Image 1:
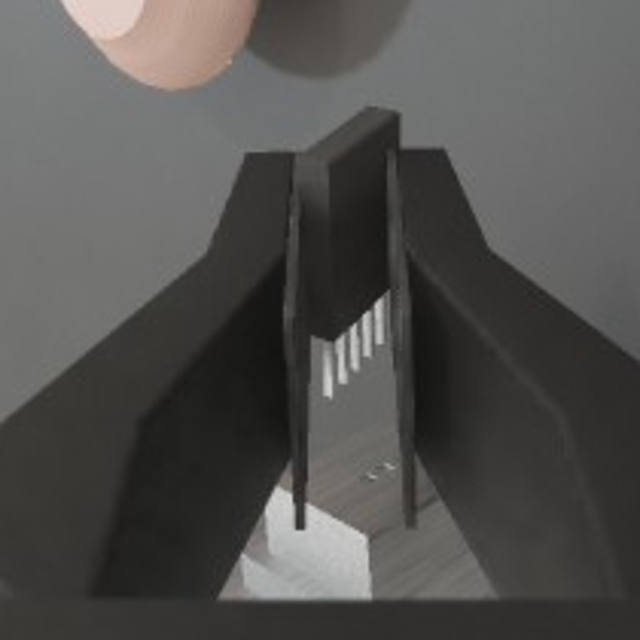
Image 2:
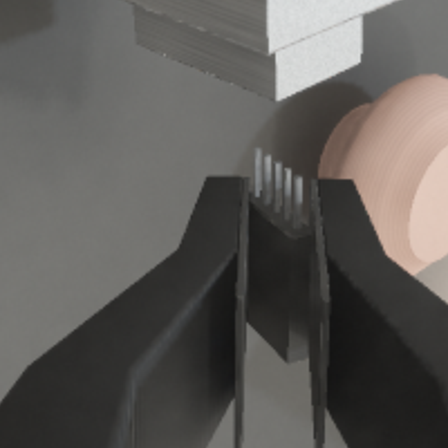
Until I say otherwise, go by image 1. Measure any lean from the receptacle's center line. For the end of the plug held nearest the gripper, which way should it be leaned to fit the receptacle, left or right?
left

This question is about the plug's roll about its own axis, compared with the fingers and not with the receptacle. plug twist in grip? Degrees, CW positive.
+30°

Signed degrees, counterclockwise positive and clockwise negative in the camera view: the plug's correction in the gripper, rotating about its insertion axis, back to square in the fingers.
30°

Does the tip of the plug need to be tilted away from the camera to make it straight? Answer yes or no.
no

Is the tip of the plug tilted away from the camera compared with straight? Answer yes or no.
yes

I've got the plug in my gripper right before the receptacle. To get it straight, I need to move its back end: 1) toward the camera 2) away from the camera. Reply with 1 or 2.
2

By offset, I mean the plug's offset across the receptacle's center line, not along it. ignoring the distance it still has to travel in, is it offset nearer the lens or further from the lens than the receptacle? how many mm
nearer the lens, 4.9 mm

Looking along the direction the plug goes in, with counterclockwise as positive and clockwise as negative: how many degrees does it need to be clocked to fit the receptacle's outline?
-16°

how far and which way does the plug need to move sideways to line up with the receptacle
3.9 mm right

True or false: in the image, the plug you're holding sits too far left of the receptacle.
True

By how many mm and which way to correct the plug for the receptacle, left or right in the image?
3.9 mm right
